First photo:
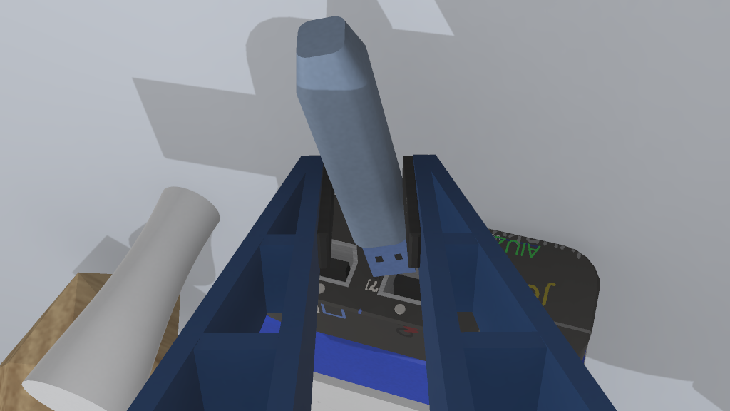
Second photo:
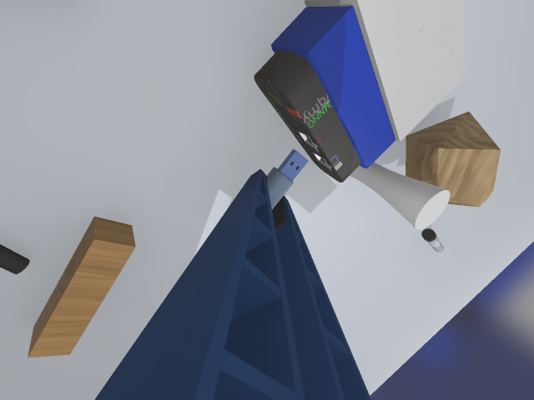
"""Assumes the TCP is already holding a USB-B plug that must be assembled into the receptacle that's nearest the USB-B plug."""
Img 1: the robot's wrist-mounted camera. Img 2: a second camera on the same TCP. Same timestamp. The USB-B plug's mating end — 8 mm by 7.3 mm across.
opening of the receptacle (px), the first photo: (410, 280)
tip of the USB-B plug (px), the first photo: (394, 259)
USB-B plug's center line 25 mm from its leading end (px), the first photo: (366, 173)
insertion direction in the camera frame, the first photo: [0.09, 0.59, 0.80]
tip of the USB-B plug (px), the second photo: (299, 154)
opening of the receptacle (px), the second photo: (307, 139)
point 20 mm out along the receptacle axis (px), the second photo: (276, 171)
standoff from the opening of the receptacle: 7 mm
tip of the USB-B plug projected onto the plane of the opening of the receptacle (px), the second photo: (309, 143)
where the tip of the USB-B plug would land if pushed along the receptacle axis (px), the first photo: (396, 277)
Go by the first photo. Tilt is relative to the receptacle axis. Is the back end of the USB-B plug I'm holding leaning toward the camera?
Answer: No.
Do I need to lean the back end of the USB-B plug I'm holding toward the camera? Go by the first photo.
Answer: Yes.
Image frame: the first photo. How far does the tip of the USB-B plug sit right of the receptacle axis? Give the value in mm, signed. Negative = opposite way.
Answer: -3
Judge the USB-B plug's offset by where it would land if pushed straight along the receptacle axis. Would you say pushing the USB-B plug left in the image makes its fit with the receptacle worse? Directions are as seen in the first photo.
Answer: Yes
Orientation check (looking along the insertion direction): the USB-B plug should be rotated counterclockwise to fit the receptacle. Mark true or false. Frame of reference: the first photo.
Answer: False
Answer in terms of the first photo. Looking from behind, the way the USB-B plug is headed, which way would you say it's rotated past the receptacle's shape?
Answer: Counterclockwise.
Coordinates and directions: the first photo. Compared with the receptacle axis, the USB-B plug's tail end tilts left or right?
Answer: left
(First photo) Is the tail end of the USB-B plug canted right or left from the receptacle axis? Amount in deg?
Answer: left, 7.5°
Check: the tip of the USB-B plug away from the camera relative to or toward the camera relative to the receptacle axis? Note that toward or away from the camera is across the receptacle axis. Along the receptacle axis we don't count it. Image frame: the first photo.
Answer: away
